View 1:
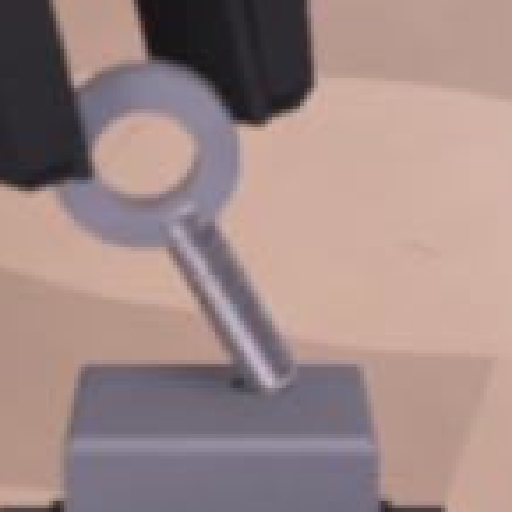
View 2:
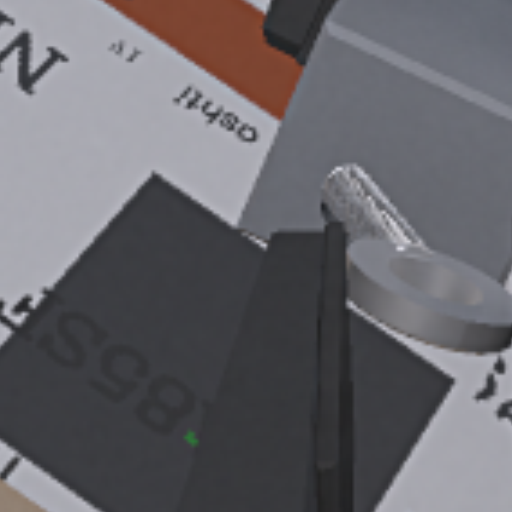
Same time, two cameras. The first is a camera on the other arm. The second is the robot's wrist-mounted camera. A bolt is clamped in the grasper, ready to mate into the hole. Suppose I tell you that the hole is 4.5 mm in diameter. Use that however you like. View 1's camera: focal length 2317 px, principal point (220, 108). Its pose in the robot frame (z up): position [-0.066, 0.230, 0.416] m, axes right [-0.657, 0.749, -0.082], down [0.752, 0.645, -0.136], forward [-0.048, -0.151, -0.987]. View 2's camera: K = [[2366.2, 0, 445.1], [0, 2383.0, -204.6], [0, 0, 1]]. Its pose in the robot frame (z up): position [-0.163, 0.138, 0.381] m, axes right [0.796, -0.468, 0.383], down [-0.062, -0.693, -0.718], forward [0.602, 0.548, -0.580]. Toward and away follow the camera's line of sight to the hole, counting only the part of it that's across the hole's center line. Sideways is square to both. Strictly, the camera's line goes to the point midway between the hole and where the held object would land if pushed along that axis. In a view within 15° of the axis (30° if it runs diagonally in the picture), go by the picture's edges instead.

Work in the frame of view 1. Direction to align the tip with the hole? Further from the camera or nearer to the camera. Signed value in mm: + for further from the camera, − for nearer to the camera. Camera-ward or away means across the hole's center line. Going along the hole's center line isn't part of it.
2.1

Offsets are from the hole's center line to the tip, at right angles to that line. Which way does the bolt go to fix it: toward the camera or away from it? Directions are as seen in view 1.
Away from the camera, 2.1 mm.

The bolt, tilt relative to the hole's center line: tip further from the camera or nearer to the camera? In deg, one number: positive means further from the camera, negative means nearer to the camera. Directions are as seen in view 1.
14

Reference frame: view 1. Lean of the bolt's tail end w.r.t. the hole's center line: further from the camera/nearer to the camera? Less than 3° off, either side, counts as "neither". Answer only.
nearer
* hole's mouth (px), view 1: (260, 383)
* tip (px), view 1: (274, 378)
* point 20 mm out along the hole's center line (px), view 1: (261, 108)
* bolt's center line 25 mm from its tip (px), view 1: (105, 88)
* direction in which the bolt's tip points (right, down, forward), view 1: [0.46, 0.82, 0.35]
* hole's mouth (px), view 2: (349, 210)
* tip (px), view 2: (345, 187)
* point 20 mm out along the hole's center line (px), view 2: (285, 331)
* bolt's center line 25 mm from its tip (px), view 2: (456, 330)
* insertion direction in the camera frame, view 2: [0.18, -0.25, 0.95]
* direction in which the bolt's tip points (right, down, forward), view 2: [-0.34, -0.23, 0.91]
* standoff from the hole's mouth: 1.0 mm
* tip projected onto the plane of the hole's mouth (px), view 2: (348, 182)
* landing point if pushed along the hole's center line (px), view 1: (274, 392)

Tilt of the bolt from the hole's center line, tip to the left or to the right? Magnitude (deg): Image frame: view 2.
left, 26°

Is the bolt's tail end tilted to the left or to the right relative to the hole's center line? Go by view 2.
right
